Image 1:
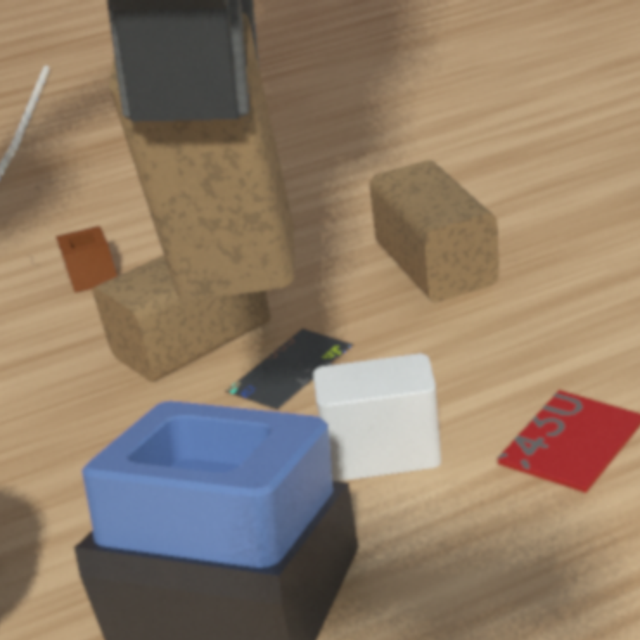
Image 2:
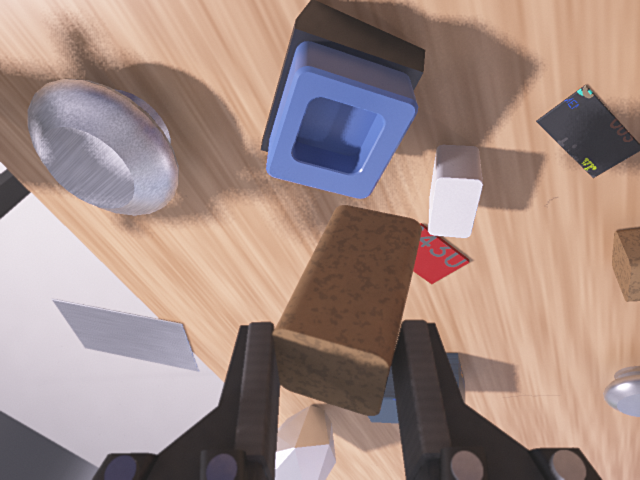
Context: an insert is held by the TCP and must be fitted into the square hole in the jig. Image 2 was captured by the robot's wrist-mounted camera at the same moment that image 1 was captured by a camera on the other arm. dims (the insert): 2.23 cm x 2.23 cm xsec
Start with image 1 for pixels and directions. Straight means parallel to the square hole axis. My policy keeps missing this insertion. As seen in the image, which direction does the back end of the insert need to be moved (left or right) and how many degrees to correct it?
Right, 8.6 degrees

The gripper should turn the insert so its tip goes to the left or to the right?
So the tip goes to the left.

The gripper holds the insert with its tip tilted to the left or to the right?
The tip is tilted to the right.

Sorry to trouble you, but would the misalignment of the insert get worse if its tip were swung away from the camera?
Yes

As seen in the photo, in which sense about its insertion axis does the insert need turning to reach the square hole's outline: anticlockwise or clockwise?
clockwise

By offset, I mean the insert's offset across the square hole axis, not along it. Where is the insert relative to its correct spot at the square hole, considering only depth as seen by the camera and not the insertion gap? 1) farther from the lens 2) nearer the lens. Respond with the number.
1

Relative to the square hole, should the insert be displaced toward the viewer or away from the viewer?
Toward the viewer

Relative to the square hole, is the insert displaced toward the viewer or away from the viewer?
Away from the viewer

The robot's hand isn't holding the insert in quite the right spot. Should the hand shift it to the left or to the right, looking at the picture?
It should shift it to the left.

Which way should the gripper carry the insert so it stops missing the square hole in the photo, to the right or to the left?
It should carry it to the left.

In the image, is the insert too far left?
No
